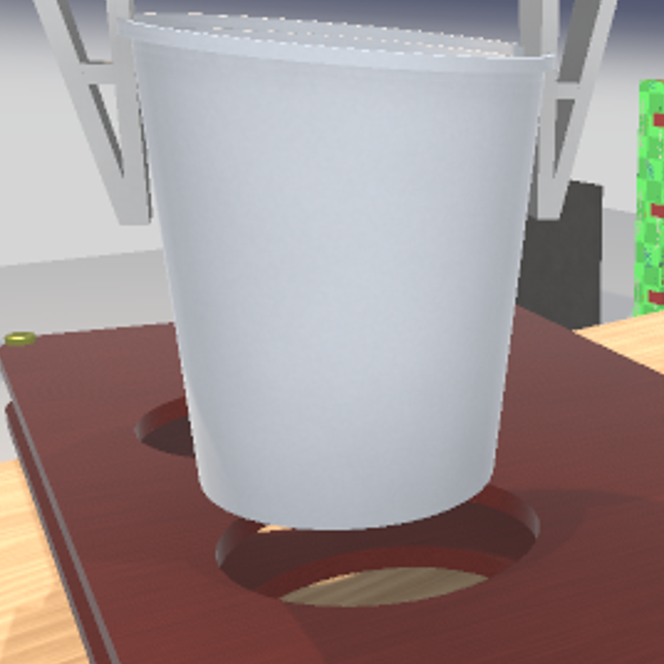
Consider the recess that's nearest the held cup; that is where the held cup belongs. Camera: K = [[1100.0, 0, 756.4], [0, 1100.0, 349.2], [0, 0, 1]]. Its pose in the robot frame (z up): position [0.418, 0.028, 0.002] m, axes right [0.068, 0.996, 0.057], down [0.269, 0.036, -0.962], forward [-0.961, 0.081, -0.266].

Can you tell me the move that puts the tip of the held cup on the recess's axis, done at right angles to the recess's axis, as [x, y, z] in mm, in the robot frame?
[-1.6, 4.3, 0.0]

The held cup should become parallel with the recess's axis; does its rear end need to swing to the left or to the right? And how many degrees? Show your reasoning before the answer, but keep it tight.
Tip at [352, 466]
50 mm back along its center line: [350, 164]
If it were straight, that would be at [339, 162]
The difference has a component of 11.3 px to the right
At about 6.98 px/mm, that's 11.3 / 6.98 = 1.6 mm
Its rear end leans asin(1.6 / 50) = 2° that way, so its tip points to the left
So: left, 2°

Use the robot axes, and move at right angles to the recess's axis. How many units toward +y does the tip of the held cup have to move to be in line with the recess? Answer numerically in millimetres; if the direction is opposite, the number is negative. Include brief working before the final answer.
Move to the right ≈ 4.6 mm, along [-0.27, 0.96, 0.00]
Move further from the camera ≈ 0.3 mm, along [-0.96, -0.27, 0.00]
y: 4.6 × 0.96 + 0.3 × -0.27 = 4.3 mm
So: 4.3

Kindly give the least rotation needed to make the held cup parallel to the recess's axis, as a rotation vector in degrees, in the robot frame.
[3, -2, 0]

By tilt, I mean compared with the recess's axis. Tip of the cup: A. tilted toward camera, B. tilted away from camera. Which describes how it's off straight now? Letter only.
B

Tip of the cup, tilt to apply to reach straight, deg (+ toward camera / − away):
3°

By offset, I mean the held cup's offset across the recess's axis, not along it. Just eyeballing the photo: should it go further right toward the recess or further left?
It should go further right.

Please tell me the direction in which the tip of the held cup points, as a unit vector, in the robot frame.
[-0.04, -0.04, -1.00]
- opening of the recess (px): [384, 531]
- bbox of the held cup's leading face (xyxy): [200, 416, 493, 529]
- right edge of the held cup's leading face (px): [492, 460]
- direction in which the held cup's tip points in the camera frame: [-0.10, 0.95, 0.30]
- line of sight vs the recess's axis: 65°
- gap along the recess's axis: 12.3 mm
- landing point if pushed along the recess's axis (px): [355, 534]
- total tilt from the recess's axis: 3°
